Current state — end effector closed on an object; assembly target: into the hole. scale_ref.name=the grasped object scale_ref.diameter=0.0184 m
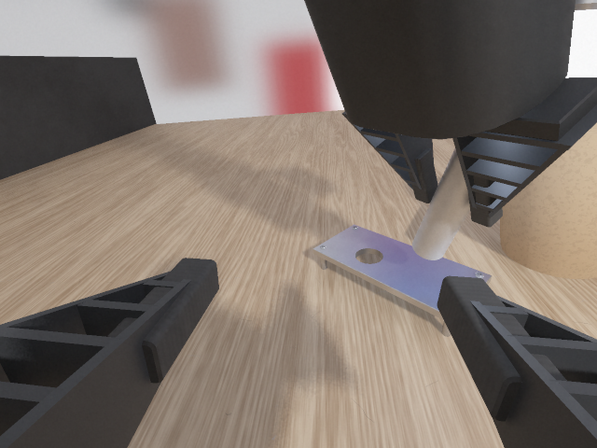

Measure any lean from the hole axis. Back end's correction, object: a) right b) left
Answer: b

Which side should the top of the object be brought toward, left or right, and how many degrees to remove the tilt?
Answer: Left, 11°

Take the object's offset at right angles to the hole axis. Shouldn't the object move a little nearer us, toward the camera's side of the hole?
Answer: No

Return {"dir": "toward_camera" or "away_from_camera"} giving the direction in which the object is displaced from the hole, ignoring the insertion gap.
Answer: {"dir": "toward_camera"}

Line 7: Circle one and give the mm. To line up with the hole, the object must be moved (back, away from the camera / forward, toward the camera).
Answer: Back, away from the camera, 20.8 mm

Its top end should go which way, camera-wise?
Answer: Away from the camera.

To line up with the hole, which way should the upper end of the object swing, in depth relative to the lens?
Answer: Away from the lens

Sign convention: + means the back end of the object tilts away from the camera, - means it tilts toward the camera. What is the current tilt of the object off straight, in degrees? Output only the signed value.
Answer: -15

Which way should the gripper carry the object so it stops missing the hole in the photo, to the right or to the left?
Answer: It should carry it to the left.

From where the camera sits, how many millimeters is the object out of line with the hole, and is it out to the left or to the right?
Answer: 36.0 mm, to the right
